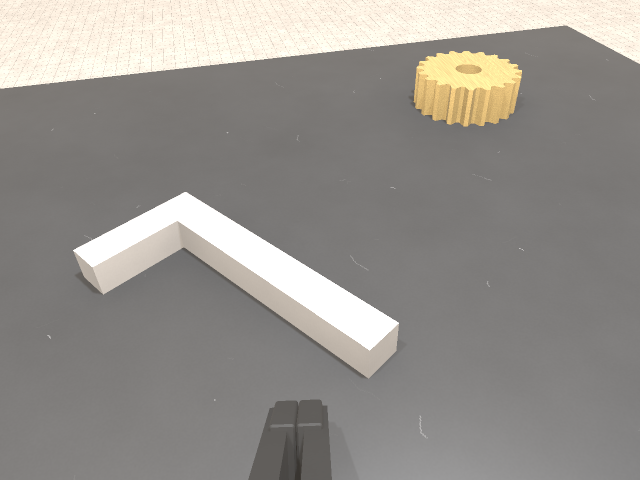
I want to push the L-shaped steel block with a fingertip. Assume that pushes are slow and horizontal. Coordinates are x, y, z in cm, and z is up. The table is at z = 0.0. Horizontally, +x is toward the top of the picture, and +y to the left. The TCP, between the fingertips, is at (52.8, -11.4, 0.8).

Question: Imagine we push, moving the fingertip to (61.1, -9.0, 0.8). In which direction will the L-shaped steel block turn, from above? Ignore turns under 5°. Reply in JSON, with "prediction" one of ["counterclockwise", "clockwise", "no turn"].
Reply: {"prediction": "counterclockwise"}
